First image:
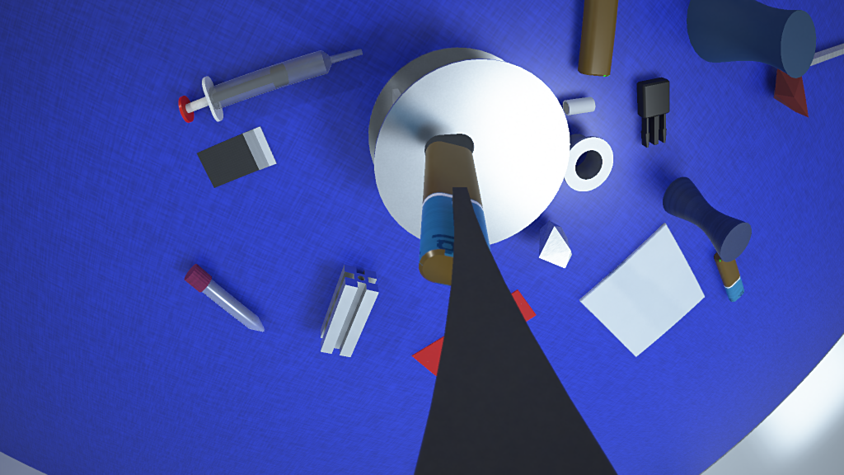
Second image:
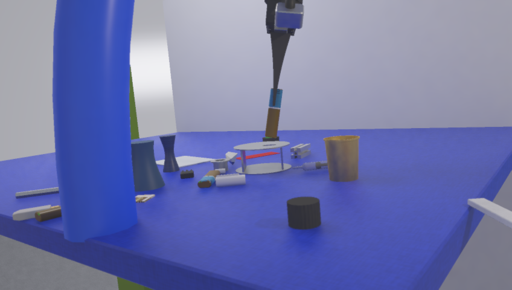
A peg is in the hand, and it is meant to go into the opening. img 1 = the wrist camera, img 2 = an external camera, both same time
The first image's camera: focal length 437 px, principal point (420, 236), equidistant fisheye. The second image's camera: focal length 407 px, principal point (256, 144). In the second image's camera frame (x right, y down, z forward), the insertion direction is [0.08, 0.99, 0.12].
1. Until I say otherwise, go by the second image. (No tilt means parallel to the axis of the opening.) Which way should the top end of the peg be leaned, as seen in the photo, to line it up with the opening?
Left
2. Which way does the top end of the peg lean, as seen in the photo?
Right
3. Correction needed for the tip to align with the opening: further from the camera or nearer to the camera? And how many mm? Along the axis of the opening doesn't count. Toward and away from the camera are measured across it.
Further, 2.2 mm
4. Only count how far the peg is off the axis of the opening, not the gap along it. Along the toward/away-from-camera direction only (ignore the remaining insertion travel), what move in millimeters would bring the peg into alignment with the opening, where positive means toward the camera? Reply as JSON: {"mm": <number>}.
{"mm": -2.2}
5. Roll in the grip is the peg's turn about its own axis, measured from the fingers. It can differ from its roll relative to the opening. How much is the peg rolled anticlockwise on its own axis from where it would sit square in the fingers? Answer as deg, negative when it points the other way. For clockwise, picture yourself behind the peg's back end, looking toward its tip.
-15
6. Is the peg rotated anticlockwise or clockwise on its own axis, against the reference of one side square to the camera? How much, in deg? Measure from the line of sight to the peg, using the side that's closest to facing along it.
Hard to tell from this view: probably between 31° clockwise and 7° anticlockwise. A closer look or another angle would help.
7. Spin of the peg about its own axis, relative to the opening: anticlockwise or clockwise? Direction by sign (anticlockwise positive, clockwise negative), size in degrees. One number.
-15
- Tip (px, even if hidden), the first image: (449, 155)
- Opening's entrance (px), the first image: (449, 148)
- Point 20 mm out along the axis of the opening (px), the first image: (461, 166)
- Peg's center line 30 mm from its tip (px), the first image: (451, 187)
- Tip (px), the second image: (270, 137)
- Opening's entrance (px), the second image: (269, 145)
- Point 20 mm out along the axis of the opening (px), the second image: (268, 132)
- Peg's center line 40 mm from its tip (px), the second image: (273, 112)
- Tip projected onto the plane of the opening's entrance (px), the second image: (271, 145)
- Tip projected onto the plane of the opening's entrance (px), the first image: (442, 144)
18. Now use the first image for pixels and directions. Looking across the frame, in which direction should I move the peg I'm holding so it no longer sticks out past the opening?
To the right.
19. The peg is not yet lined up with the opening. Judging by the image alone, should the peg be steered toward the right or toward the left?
Toward the right
